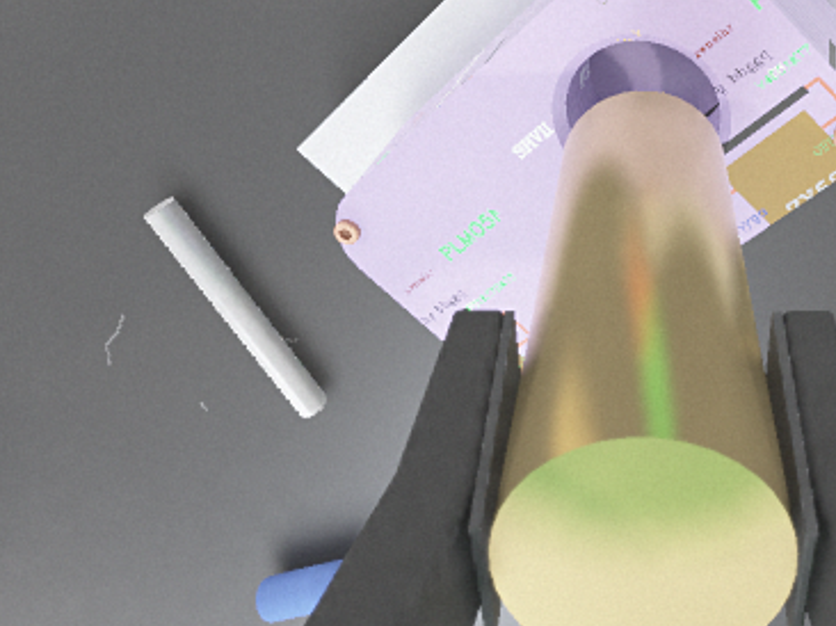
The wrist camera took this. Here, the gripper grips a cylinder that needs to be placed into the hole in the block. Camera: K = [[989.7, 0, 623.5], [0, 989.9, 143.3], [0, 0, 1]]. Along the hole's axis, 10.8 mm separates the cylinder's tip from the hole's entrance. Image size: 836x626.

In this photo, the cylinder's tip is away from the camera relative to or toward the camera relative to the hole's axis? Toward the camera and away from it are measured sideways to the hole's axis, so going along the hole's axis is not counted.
Away
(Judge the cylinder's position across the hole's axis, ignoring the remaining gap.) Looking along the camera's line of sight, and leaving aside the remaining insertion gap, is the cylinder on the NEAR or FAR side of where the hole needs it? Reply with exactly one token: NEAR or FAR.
FAR
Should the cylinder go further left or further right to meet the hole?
left
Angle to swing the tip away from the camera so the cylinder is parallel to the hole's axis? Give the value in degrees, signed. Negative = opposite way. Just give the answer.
-8
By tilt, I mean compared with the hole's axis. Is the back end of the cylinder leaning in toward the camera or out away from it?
toward
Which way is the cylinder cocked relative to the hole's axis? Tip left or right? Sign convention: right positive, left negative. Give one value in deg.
-7
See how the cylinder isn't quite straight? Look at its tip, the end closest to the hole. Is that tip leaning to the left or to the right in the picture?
Left
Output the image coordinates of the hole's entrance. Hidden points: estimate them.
(640, 118)
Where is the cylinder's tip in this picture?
(643, 167)
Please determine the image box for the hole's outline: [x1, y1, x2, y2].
[563, 45, 719, 187]
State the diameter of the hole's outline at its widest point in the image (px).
158 px
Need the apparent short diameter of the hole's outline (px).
139 px
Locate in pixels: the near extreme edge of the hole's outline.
(663, 50)
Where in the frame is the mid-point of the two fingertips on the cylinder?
(643, 365)
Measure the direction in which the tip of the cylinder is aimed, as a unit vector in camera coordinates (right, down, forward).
[0.02, -0.39, 0.92]
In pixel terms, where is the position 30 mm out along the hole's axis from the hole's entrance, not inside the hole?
(606, 210)
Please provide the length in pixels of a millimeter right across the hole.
5.8
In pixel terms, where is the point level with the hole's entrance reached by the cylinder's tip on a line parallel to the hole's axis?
(653, 136)
